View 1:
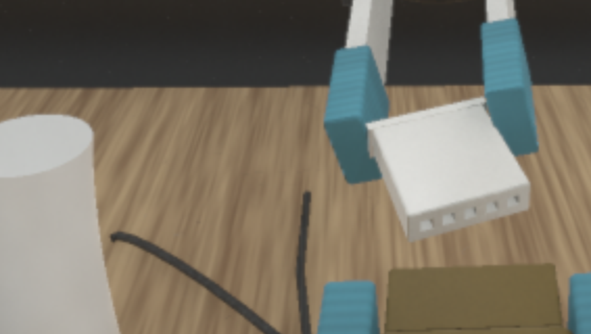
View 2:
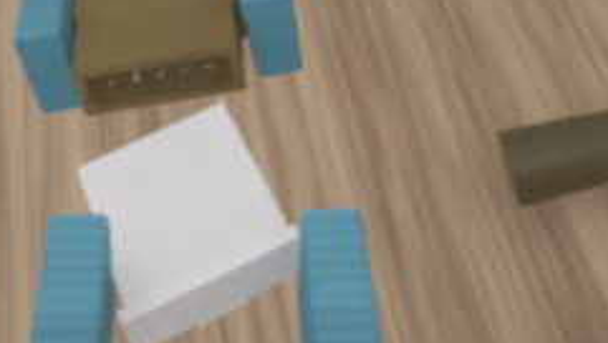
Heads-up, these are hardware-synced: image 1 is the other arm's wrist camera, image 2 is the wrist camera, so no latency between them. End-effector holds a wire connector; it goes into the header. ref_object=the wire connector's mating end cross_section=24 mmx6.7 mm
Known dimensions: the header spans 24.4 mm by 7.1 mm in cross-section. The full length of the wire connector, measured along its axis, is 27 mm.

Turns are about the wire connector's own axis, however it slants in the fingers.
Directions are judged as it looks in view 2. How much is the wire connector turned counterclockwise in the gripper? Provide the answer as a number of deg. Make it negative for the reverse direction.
+13

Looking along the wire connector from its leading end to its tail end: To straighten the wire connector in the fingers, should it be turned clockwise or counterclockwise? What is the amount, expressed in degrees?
counterclockwise, 13°
